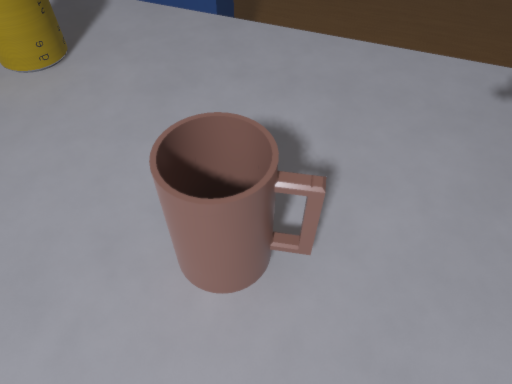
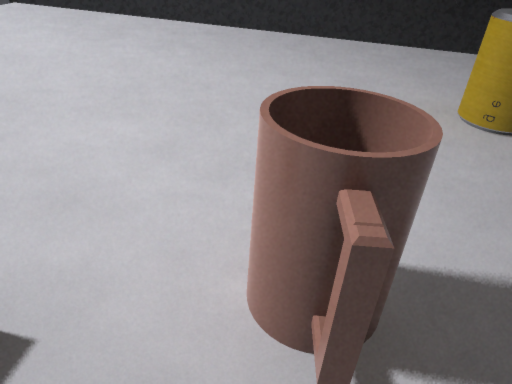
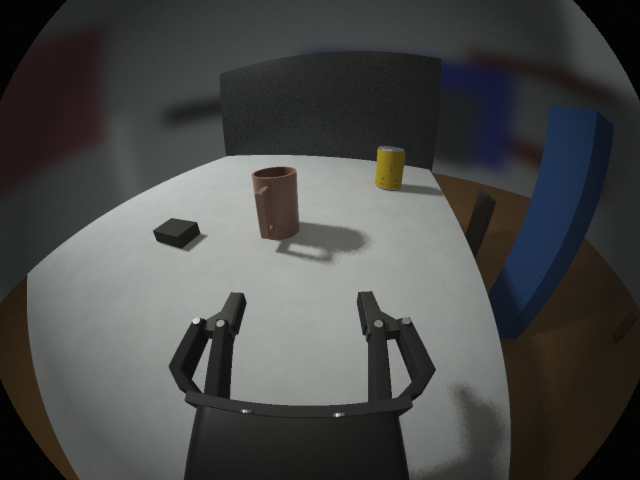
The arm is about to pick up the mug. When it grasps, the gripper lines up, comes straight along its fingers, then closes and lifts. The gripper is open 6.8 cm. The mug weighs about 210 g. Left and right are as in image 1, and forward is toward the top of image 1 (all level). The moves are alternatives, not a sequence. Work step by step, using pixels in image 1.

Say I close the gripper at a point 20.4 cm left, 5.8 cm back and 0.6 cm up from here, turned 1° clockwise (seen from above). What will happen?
Open fingertips: (272, 123) and (276, 213)
Their height above the table: 9.5 cm
Way in: clear.
The fingers overlap it by 2.7 cm from their tips.
They meet a corner or a slope.
That's too steep for friction to hold.
Answer: It slips out of the fingers as they lift.

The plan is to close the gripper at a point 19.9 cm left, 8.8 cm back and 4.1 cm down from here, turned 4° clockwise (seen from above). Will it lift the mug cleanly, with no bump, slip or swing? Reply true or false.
Open fingertips: (280, 308) and (280, 209)
Their height above the table: 4.7 cm
Way in: clear.
The fingers overlap it by 2.4 cm from their tips.
Width at the pads: 1.4 cm
Once gripped, the pads press on it head-on.
Weight: about 210 g
Center of mass: (230, 215)
The pads can hold that.
Answer: true
